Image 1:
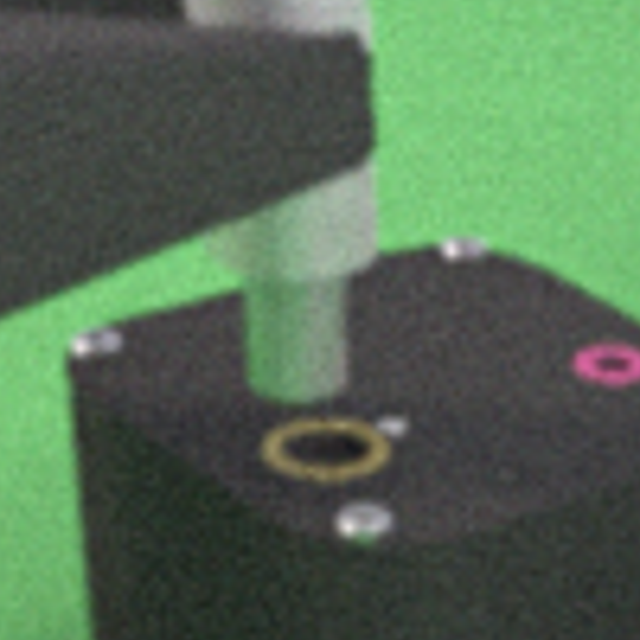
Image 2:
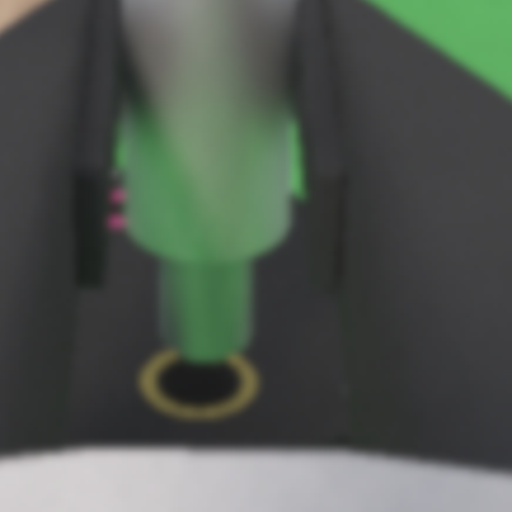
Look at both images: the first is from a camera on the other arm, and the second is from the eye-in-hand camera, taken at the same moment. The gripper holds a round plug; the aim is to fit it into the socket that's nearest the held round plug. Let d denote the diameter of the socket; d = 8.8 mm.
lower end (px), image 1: (298, 392)
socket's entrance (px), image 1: (326, 448)
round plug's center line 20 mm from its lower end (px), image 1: (287, 179)
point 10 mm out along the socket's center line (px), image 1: (322, 347)
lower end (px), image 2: (205, 344)
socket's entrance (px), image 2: (198, 381)
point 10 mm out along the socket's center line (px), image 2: (199, 295)
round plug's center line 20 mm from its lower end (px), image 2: (207, 159)
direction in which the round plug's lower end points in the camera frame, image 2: [0.00, 0.90, 0.44]
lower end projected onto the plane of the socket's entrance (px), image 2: (204, 398)
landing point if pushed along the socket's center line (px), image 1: (301, 455)
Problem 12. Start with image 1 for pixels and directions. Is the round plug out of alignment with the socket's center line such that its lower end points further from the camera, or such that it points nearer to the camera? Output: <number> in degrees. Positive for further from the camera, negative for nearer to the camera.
0
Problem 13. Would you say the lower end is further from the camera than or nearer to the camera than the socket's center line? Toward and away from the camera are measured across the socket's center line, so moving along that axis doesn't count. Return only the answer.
nearer
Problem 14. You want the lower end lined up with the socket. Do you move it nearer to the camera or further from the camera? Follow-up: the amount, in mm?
1 mm further
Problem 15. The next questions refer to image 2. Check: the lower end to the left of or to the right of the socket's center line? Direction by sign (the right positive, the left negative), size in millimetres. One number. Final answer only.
1
